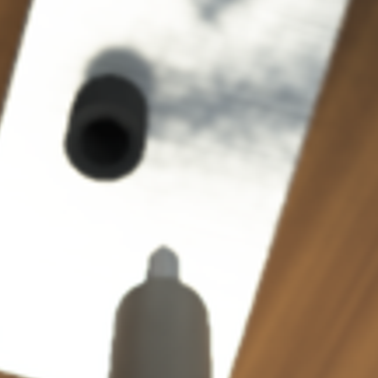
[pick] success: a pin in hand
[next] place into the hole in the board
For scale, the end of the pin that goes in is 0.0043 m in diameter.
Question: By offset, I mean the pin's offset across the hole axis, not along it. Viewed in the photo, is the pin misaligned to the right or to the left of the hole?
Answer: Right
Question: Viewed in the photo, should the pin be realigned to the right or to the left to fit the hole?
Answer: Left
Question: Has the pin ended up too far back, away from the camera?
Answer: Yes
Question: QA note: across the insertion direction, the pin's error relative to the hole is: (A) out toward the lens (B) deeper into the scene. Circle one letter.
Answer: B
